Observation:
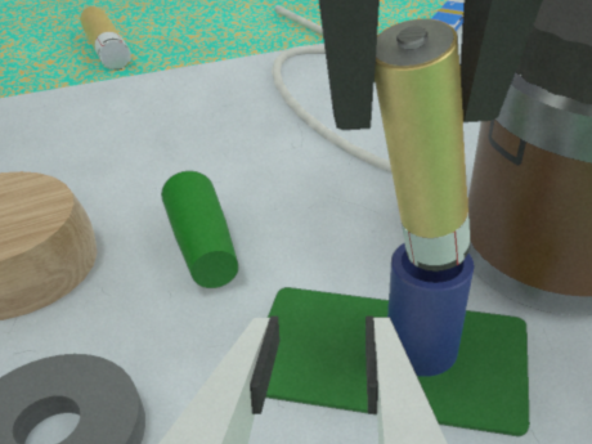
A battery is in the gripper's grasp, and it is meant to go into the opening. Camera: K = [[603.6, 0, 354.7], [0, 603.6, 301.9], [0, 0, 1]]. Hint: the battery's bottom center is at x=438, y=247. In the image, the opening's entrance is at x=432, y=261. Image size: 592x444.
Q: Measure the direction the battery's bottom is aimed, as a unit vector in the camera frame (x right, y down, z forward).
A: [0.19, 0.58, 0.79]
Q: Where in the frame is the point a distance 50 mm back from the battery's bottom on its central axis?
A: x=412, y=41
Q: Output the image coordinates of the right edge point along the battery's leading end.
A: x=470, y=247
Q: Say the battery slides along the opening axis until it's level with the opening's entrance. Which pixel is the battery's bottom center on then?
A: x=435, y=268
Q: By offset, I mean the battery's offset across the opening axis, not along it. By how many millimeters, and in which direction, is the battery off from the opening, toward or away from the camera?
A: 2.4 mm toward the camera
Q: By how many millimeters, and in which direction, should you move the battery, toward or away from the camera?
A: 2.4 mm away from the camera
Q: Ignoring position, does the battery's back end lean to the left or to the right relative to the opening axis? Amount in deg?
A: left, 9°
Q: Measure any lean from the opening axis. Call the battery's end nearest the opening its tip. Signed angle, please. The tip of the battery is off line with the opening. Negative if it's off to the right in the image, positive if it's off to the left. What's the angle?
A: -9°
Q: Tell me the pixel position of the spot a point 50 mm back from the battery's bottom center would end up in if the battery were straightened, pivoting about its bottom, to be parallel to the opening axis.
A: x=468, y=14
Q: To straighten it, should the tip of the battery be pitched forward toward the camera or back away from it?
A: The tip should be pitched forward toward the camera.
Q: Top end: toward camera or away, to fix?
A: away
